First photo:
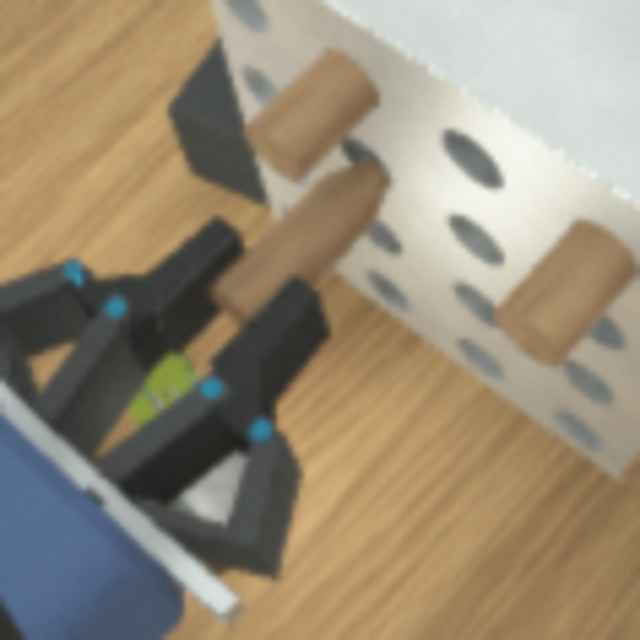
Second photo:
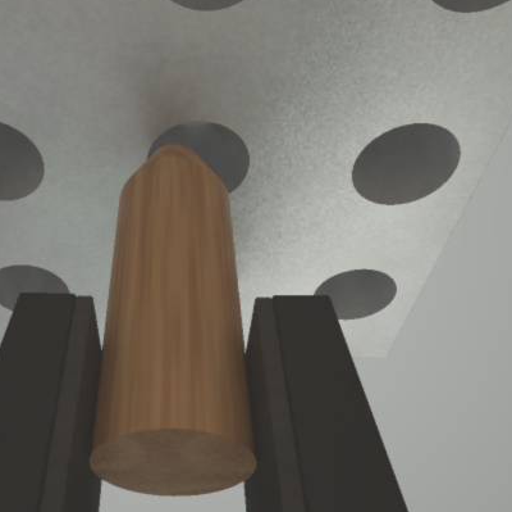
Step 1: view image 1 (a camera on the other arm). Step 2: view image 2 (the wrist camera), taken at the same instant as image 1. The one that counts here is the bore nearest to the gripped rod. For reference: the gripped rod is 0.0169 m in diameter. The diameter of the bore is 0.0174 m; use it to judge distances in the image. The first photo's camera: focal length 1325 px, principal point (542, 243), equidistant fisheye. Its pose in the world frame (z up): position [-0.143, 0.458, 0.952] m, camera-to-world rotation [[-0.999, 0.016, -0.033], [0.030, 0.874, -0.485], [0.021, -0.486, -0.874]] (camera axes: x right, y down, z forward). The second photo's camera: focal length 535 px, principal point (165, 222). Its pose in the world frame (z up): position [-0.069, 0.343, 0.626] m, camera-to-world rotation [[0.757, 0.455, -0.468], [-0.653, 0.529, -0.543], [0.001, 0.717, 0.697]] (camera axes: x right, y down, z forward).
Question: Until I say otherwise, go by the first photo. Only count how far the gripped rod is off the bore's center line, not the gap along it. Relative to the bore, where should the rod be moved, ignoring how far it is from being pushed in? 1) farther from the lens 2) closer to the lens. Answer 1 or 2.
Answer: 1

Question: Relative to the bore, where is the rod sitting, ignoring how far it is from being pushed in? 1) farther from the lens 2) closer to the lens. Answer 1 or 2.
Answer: 2
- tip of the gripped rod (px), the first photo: (377, 172)
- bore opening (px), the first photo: (366, 162)
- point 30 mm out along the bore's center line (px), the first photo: (281, 246)
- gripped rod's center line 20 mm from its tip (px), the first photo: (321, 227)
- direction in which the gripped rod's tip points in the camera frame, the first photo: [0.62, -0.68, 0.39]
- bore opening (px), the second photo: (197, 164)
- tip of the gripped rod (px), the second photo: (174, 163)
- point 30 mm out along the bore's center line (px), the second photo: (204, 309)
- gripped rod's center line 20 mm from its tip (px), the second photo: (174, 251)
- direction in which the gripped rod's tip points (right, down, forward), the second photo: [0.02, -0.70, 0.72]
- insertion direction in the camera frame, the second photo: [0.02, -0.70, 0.72]
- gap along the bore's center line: 0.1 mm
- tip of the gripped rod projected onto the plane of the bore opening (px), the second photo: (174, 163)
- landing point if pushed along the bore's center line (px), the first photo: (378, 171)

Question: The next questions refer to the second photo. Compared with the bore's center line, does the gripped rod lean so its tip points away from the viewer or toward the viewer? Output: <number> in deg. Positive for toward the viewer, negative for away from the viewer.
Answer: 0
